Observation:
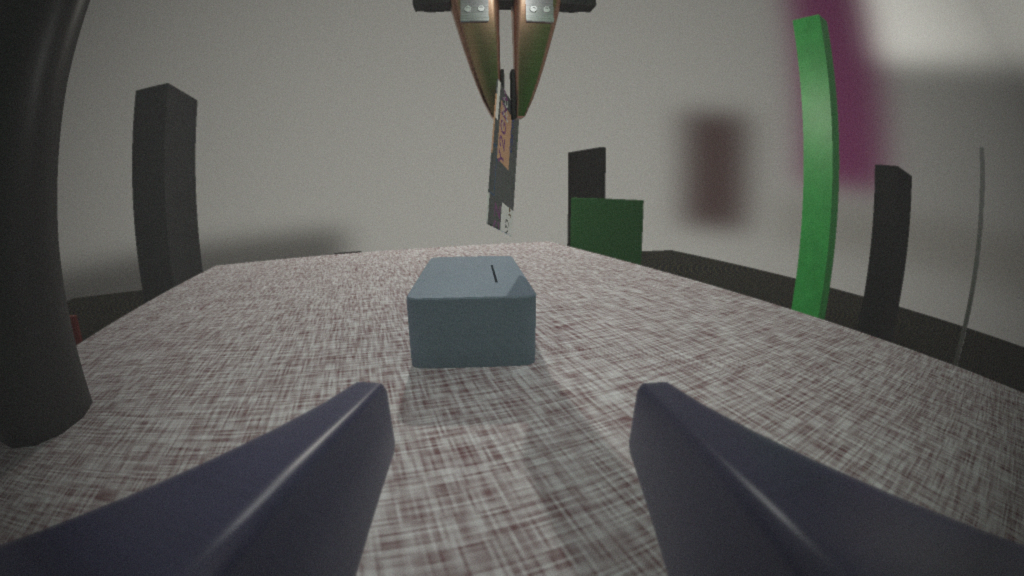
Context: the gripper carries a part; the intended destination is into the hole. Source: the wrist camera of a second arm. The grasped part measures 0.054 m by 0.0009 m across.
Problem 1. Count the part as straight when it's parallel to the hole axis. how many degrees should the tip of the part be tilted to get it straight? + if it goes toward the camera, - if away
-12°

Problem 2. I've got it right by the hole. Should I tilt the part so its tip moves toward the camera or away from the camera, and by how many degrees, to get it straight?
Tip away from the camera, 12°

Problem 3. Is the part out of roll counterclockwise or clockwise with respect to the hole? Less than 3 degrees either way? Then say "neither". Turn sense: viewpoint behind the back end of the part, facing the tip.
clockwise

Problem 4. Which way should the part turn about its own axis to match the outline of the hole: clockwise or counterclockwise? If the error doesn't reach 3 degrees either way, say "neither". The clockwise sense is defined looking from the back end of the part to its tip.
counterclockwise

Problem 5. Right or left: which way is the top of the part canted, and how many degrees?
Right, 4 degrees

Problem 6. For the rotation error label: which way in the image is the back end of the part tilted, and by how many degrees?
Right, 4°

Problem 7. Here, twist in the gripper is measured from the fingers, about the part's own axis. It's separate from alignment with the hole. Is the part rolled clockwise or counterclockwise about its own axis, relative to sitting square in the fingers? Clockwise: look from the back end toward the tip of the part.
clockwise

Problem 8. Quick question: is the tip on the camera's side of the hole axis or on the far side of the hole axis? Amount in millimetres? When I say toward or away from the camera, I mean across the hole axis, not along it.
Unclear from this view: somewhere between 8.0 mm to the camera's side and 6.0 mm to the far side. A closer look or another angle would help.

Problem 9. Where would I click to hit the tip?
[500, 230]

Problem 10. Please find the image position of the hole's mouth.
[493, 272]

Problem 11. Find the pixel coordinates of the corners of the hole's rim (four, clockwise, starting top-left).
[490, 265], [492, 265], [497, 282], [495, 282]

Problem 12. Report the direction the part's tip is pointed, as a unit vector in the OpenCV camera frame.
[-0.06, 1.00, 0.01]

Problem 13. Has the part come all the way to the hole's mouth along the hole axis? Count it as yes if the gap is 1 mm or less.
no

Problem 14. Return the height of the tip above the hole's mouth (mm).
26.3

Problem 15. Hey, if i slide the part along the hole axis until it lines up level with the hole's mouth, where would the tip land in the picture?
[500, 274]
